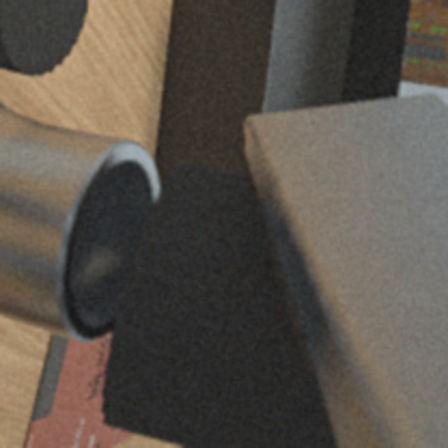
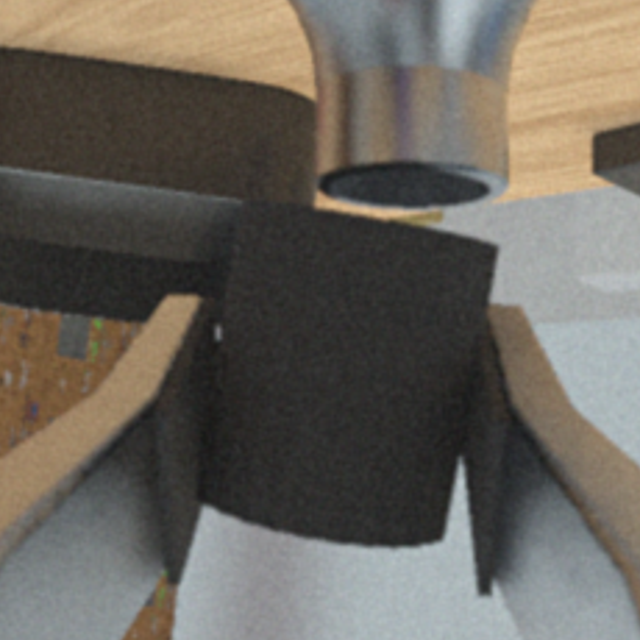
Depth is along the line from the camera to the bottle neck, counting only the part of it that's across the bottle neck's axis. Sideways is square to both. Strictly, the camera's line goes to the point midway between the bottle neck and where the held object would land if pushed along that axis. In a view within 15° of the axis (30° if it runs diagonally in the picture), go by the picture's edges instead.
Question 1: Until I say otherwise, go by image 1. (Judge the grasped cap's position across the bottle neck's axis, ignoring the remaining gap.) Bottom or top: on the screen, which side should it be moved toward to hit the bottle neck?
top

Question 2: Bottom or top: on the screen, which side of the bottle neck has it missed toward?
bottom

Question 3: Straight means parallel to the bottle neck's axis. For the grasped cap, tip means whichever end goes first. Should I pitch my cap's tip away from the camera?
Yes.

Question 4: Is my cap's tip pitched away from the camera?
No.
